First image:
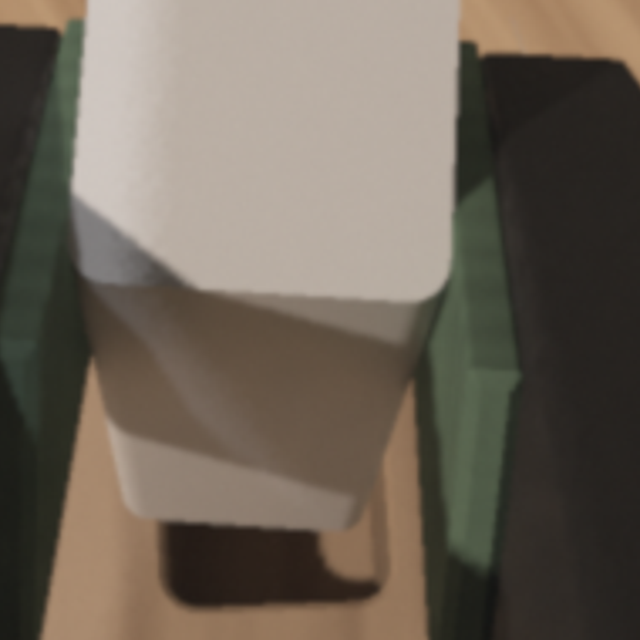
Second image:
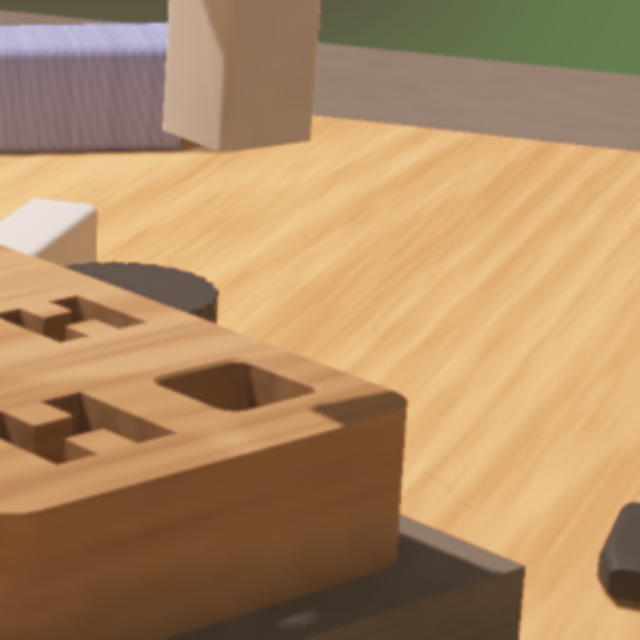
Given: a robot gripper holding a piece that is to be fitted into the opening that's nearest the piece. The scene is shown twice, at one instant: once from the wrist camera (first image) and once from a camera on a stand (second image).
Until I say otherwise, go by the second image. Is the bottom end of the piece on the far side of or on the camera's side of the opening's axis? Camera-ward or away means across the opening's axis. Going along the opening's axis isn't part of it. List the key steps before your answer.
Tip at (236, 134), opening at (236, 384)
Gap along the axis ≈ 34.5 mm
Pushed straight in, it lands at (225, 380)
Its miss has a component of 3.6 px away from the camera
Scale that way ≈ 2.35 px/mm
Offset = 3.6 / 2.35 = 1.5 mm
Answer: far side
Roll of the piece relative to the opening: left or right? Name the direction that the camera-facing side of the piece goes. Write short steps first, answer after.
Across its tip, its midline runs from (190, 140) to (281, 128)
Matched to the opening, that would run from (194, 141) to (277, 127)
So it's rolled about 6° left
Answer: left
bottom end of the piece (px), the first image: (249, 405)
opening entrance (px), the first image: (273, 491)
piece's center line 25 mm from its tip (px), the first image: (255, 307)
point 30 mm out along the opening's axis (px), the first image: (282, 416)
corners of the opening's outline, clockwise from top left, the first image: (157, 385), (378, 376), (393, 599), (166, 608)
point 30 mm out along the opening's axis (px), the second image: (246, 170)
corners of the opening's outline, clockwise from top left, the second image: (148, 379), (240, 356), (324, 388), (231, 413)
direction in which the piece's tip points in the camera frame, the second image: [-0.02, 0.92, 0.38]
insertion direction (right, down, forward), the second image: [-0.01, 0.92, 0.39]
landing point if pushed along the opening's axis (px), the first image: (245, 492)
